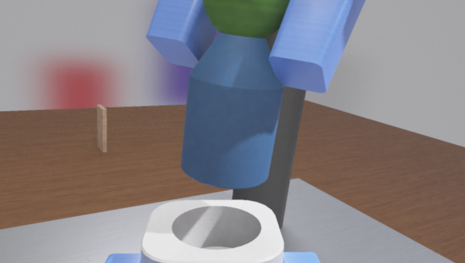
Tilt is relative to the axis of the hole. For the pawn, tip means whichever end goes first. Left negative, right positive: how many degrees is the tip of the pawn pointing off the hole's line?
-7°
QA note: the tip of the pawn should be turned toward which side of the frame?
Right
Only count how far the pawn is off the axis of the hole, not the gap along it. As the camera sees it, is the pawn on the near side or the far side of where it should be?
the far side
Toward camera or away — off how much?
3.3 mm away from the camera.
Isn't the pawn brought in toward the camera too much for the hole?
No
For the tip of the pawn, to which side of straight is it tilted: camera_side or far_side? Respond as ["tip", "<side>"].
["tip", "far_side"]
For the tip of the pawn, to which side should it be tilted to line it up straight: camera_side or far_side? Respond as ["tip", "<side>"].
["tip", "camera_side"]
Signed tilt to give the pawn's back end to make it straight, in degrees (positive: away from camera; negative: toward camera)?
+2°
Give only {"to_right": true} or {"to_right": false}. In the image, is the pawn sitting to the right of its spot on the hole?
{"to_right": true}
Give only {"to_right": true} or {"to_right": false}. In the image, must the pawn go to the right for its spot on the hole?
{"to_right": false}
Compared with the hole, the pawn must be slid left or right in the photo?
Left
